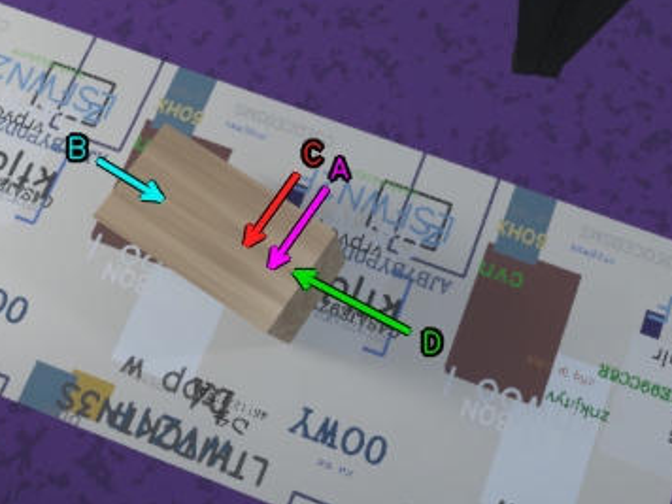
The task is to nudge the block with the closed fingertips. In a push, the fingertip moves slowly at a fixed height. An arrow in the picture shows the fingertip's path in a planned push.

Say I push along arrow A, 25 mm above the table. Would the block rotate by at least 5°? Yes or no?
Yes
